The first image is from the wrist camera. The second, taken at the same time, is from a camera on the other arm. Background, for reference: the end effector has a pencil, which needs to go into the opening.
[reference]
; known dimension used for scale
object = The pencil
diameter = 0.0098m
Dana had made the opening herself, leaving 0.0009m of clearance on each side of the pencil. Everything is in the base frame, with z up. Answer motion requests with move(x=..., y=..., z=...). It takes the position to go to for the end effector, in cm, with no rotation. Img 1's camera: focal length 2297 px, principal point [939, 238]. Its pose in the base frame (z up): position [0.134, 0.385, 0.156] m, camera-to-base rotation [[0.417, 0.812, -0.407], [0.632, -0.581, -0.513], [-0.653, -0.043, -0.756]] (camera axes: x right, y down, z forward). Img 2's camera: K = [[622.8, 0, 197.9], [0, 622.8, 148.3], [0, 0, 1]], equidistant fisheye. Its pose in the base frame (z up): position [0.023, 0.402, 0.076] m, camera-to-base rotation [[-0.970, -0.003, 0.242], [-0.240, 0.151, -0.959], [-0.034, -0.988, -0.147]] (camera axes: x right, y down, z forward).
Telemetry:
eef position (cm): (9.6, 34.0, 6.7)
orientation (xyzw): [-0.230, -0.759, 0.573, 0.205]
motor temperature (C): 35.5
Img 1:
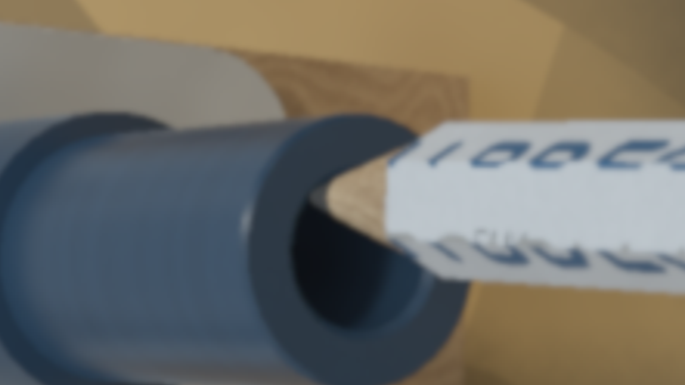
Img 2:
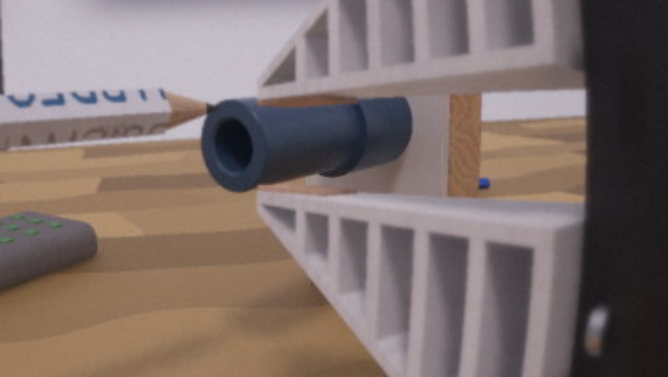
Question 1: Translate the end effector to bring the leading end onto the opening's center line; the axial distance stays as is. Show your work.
Now at (9.6, 34.0, 6.7)
Move by (0.3, -0.2, -0.9)
x: 9.6 + 0.3 = 9.9
y: 34.0 - 0.2 = 33.8
z: 6.7 - 0.9 = 5.8
Final answer: move(x=9.9, y=33.8, z=5.8)
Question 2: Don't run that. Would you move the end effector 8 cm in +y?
move(x=9.6, y=42.0, z=6.7)
